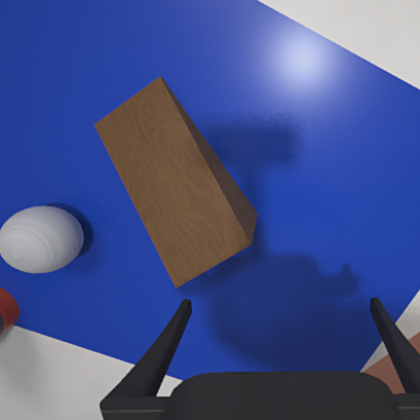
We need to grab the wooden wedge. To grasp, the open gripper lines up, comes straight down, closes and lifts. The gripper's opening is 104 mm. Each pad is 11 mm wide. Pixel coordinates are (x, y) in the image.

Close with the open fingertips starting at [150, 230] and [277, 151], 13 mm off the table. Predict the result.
It's held firmly, and lifts cleanly.
